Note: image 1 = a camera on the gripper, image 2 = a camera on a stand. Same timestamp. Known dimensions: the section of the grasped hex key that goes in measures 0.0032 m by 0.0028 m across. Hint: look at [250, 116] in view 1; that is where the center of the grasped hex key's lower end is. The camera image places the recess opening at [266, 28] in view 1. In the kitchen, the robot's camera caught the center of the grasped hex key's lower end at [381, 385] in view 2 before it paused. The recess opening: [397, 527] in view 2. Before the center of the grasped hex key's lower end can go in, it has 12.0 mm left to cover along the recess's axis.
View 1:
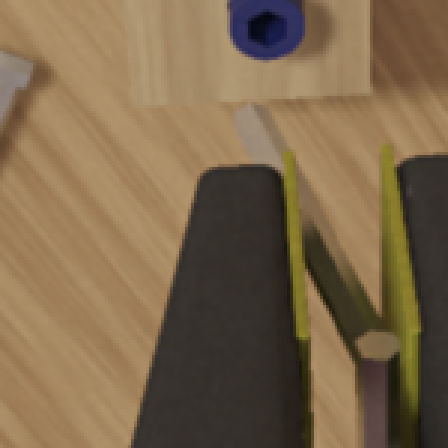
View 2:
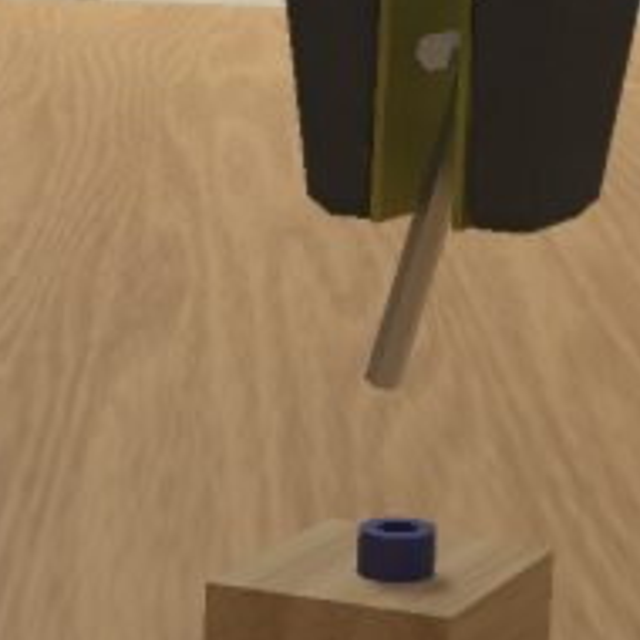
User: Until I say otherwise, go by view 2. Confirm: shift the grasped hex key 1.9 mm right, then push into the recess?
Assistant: Not yet. Tilt the grasped hex key's back end 14° left and 6° away from the camera, pivoting on its leading end. Then make that move, and guide it straight in.
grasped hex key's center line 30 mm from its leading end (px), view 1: [376, 358]
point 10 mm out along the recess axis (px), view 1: [271, 94]
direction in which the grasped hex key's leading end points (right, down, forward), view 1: [-0.27, -0.54, 0.79]
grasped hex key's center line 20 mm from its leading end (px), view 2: [448, 162]
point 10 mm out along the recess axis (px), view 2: [403, 410]
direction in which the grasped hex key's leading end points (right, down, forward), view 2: [-0.30, 0.95, 0.12]
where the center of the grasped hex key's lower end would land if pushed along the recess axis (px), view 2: [374, 526]
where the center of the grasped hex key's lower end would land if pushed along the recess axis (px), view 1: [245, 36]
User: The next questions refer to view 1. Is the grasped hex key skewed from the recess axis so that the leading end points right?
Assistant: no
